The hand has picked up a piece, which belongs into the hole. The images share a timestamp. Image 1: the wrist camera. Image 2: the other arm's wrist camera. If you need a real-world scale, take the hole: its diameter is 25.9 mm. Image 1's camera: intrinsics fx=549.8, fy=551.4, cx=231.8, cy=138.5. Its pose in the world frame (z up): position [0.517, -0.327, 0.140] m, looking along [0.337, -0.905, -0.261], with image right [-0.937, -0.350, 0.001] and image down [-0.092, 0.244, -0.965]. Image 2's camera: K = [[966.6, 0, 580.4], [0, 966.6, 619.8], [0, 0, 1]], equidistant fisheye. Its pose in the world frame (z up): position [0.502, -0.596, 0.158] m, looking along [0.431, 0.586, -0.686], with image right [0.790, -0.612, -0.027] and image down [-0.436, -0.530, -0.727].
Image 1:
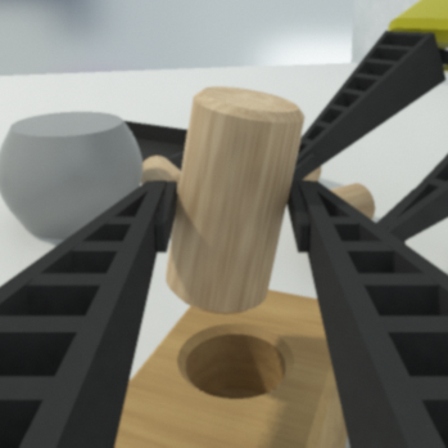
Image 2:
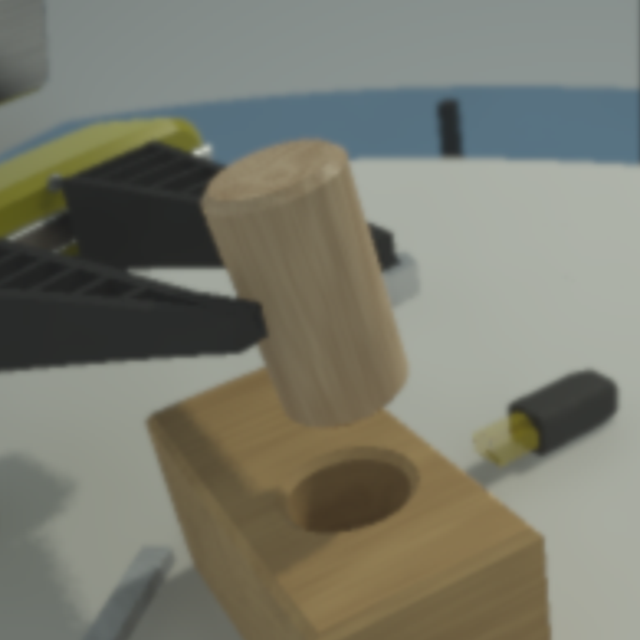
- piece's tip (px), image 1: [215, 288]
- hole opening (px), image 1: [235, 357]
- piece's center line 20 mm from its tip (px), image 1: [229, 214]
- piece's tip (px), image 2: [347, 391]
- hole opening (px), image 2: [346, 487]
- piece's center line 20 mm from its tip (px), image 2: [317, 306]
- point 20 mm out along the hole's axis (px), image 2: [329, 401]
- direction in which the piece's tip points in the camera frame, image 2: [0.13, 0.62, 0.77]
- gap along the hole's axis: 19.8 mm
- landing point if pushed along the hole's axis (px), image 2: [363, 474]
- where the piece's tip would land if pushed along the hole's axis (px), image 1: [216, 356]
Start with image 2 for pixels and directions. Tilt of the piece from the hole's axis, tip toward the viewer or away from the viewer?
away
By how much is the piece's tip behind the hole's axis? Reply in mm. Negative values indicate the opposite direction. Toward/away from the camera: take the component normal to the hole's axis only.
+3.2
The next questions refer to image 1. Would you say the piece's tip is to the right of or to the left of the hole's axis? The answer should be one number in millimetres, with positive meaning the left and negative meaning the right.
+5.0
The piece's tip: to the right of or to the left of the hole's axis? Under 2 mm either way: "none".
left
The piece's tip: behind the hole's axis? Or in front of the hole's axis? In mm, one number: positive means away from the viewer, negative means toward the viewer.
+0.3
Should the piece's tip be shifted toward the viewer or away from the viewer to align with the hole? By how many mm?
0.3 mm toward
